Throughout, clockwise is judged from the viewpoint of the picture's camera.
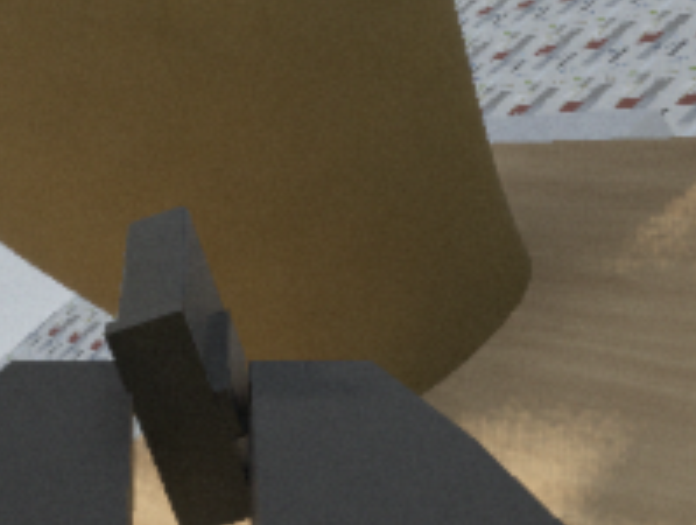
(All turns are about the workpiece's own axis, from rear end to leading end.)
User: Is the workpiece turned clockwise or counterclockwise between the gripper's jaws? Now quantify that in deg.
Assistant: 19° counterclockwise
